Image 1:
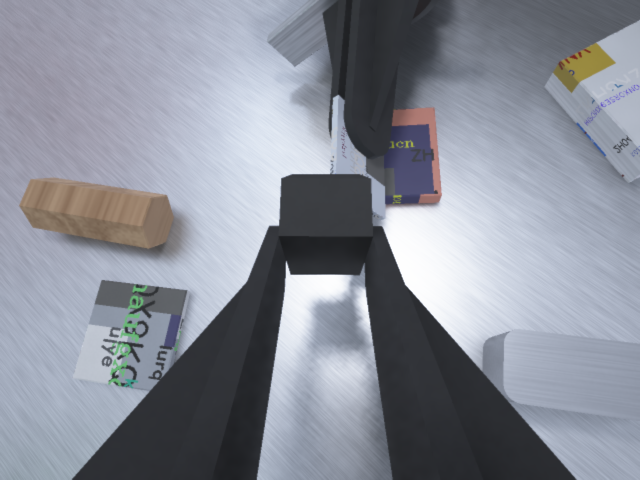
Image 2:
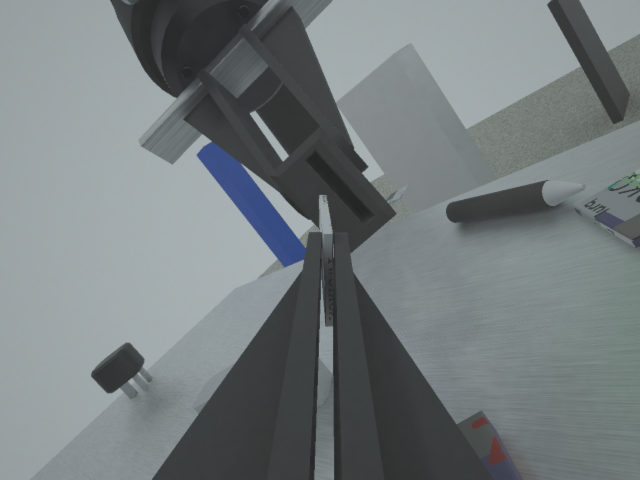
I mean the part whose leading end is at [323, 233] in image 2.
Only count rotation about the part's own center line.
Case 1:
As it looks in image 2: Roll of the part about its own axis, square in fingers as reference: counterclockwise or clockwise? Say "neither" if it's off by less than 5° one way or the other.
neither
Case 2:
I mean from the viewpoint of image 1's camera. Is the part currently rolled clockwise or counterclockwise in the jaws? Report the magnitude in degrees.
Clockwise, 2.0°
